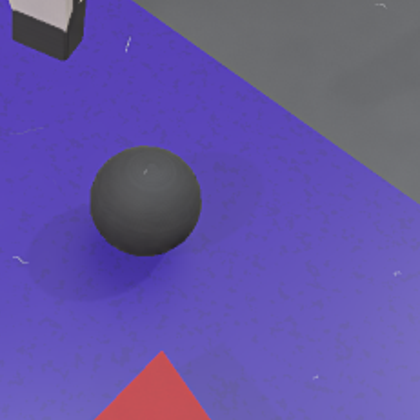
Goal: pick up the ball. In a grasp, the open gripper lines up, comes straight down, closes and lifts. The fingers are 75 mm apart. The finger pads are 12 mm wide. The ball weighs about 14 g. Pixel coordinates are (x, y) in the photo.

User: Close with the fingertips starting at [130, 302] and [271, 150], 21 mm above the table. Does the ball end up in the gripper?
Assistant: No.
